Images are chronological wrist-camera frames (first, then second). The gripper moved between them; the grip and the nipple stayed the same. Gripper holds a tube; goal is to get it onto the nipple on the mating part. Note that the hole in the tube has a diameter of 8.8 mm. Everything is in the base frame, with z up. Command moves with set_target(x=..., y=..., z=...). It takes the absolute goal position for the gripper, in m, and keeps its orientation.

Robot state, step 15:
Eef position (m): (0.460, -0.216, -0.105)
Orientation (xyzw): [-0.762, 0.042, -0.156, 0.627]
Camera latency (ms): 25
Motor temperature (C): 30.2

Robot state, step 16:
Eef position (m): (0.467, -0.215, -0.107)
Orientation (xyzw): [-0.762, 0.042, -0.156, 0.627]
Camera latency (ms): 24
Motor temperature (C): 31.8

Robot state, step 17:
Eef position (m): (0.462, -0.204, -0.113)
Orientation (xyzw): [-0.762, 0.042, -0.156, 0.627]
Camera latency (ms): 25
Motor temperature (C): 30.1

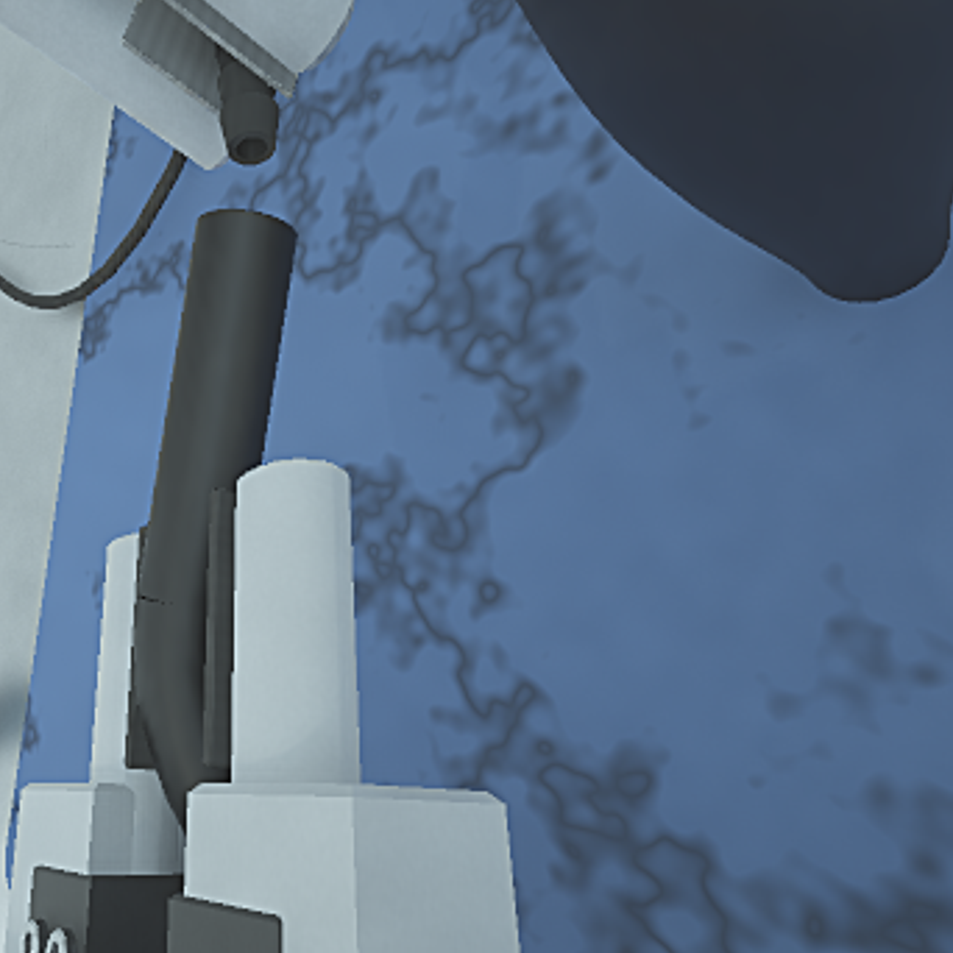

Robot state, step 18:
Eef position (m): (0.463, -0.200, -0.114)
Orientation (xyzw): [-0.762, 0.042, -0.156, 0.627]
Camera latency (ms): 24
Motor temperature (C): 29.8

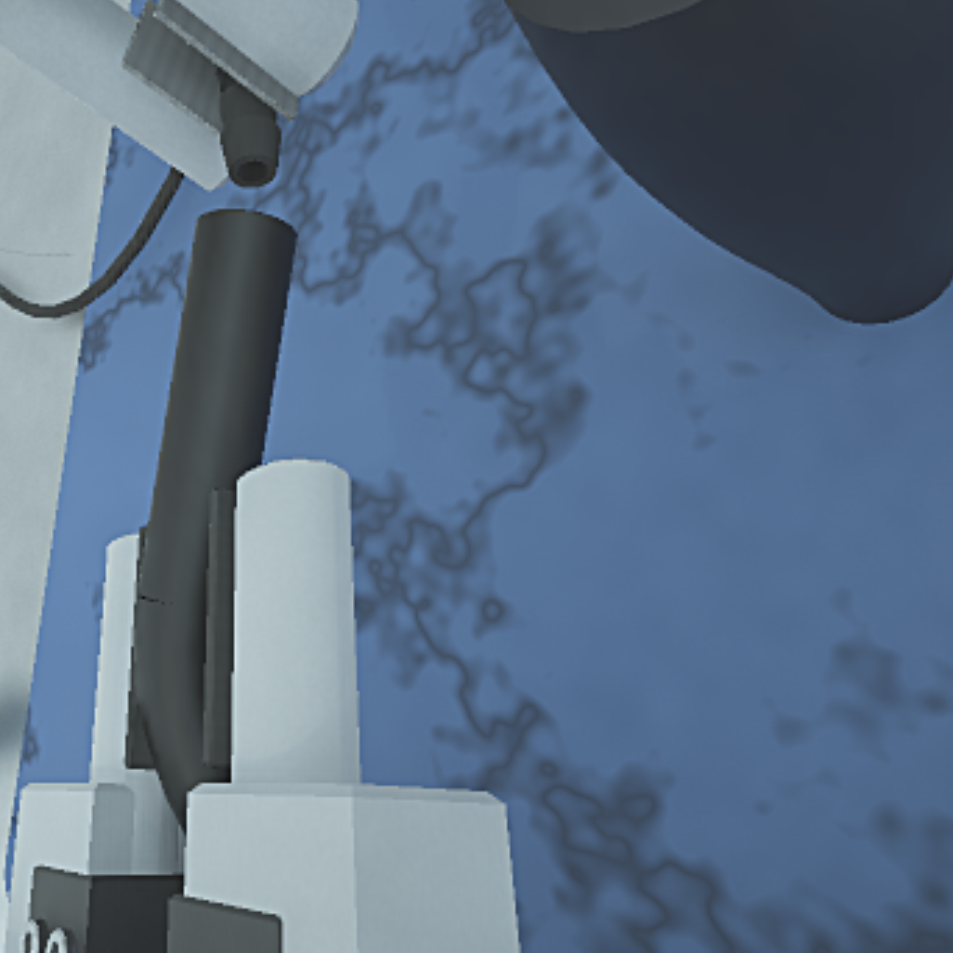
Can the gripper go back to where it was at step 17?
set_target(x=0.462, y=-0.204, z=-0.113)
